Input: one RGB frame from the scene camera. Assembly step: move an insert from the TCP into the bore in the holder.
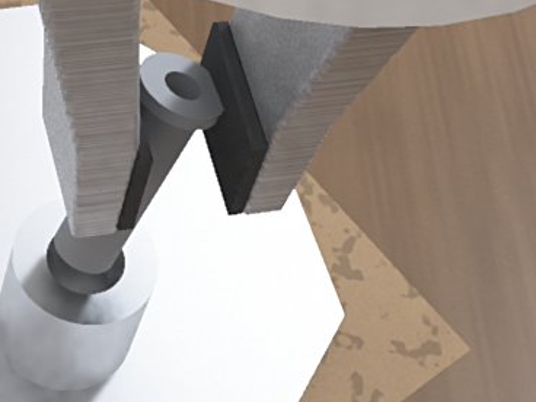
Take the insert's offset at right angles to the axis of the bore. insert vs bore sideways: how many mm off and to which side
1 mm, left
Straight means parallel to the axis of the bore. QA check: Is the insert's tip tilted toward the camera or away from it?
The tip is tilted 17° toward the camera.
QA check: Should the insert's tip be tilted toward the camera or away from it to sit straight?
The tip should be tilted 17° away from the camera.
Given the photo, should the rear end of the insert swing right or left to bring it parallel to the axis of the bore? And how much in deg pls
10° left
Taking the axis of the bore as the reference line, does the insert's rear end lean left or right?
Right
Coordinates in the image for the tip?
(84, 248)
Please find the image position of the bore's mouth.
(86, 259)
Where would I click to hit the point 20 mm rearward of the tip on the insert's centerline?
(142, 151)
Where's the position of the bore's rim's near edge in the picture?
(75, 292)
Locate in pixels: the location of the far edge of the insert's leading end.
(89, 227)
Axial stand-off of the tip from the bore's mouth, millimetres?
3 mm
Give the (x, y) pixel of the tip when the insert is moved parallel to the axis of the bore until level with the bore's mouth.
(80, 260)
